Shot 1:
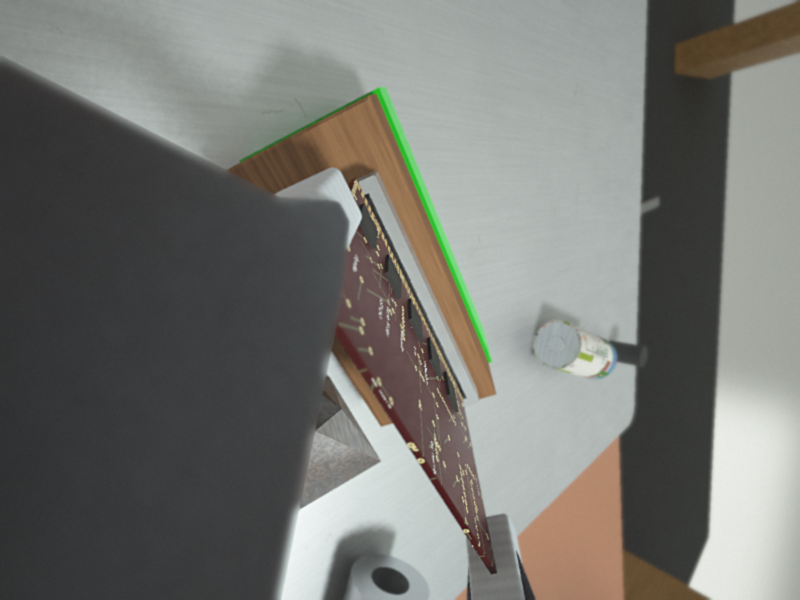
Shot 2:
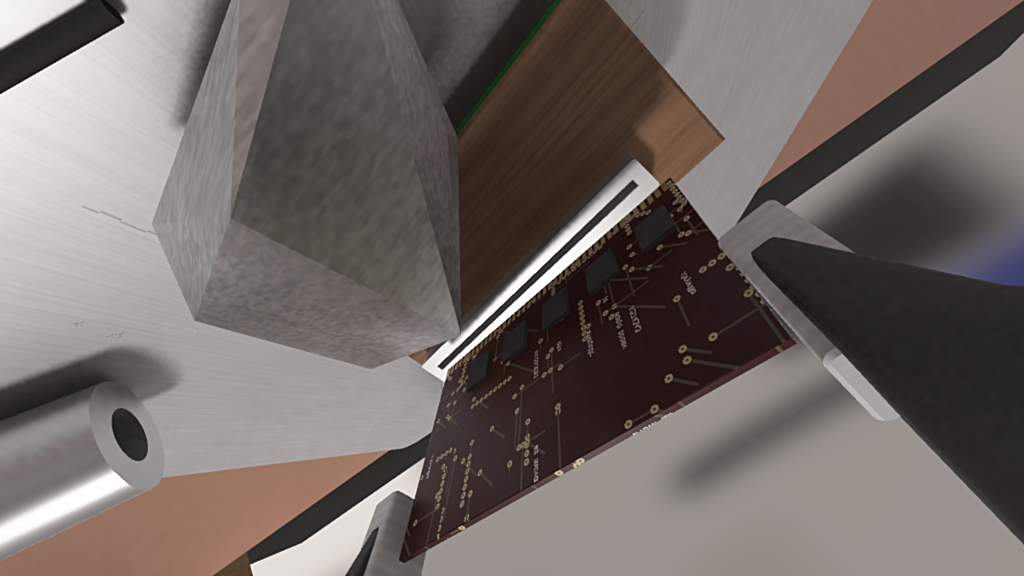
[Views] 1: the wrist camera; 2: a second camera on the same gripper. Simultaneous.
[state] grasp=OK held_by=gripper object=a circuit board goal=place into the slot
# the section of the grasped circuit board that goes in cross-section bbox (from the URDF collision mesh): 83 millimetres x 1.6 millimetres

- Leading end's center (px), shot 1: (416, 307)
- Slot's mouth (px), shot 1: (421, 311)
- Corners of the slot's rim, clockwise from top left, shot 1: (364, 200), (370, 198), (465, 395), (460, 396)
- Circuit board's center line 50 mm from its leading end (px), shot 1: (427, 450)
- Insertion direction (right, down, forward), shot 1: [0.05, -0.49, 0.87]
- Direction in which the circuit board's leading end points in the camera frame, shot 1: [0.00, -0.52, 0.85]
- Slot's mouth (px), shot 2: (523, 288)
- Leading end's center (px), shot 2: (542, 290)
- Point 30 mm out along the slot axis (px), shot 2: (520, 354)
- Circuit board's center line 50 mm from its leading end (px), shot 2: (543, 456)
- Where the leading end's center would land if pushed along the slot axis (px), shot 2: (542, 275)
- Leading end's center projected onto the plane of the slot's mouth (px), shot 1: (416, 293)
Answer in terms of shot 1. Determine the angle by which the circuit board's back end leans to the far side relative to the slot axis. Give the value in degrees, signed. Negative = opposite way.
+2
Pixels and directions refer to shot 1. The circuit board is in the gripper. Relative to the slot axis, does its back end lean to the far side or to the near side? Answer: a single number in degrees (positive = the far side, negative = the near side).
+2
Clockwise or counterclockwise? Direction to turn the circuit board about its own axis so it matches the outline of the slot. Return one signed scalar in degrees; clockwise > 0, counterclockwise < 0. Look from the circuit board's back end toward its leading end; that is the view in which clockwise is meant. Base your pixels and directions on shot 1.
-1
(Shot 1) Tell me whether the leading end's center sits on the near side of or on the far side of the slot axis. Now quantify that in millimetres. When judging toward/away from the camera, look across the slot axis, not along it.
Near side, 6.6 mm
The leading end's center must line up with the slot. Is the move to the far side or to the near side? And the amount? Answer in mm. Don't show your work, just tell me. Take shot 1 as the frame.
Far side, 6.6 mm
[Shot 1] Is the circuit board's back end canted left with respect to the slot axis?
No
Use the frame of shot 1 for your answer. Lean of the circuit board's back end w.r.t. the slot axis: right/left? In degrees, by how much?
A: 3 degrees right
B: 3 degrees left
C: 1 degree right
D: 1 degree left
A
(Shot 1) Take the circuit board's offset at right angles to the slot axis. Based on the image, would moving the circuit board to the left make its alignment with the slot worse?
Yes
